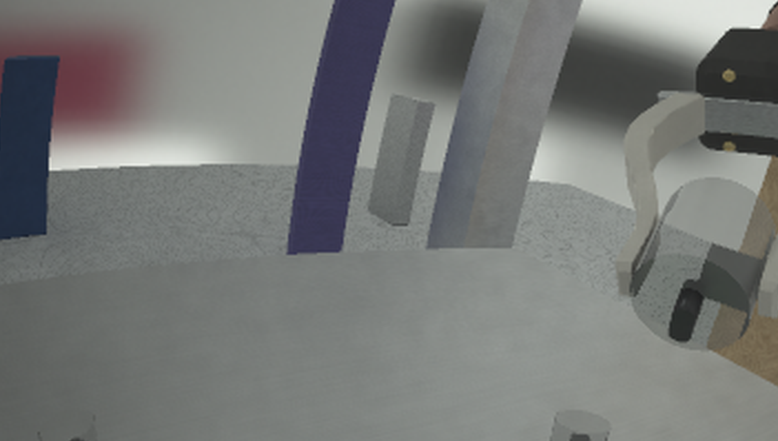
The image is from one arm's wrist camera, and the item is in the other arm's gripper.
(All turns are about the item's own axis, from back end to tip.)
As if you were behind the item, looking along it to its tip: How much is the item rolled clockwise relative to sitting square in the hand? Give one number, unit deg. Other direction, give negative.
-14
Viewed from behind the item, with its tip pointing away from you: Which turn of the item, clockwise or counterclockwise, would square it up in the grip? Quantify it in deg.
Clockwise, 14 degrees
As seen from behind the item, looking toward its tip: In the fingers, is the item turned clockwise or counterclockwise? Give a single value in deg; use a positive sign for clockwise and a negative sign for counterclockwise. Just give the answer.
-14
